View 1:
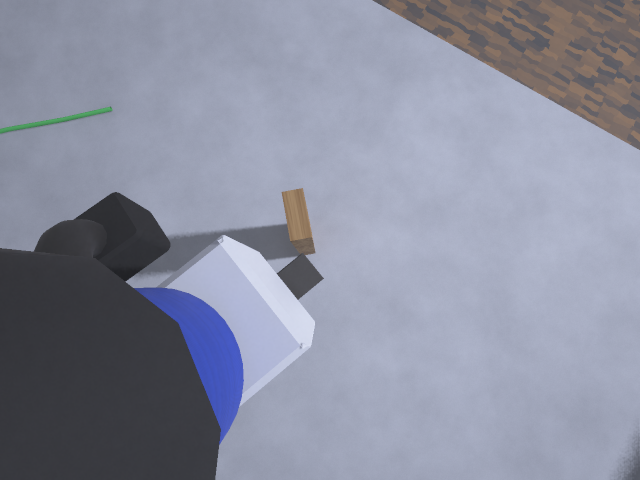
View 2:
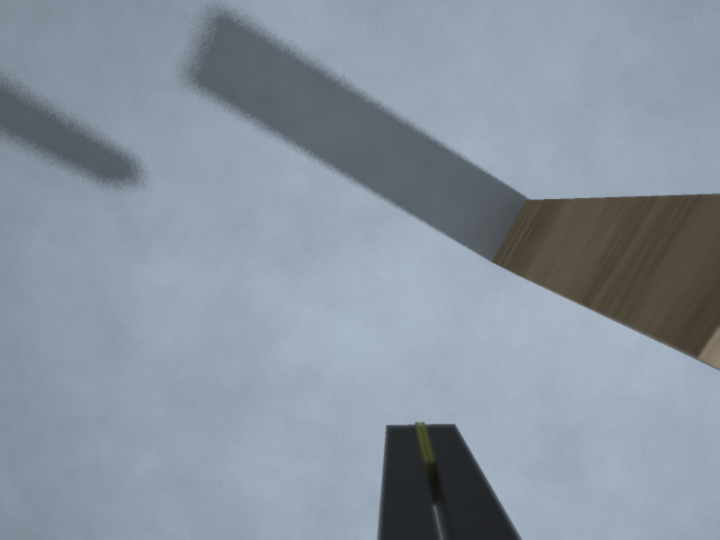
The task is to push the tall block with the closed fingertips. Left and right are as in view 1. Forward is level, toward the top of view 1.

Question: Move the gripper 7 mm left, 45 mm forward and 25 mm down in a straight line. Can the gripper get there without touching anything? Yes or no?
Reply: Yes
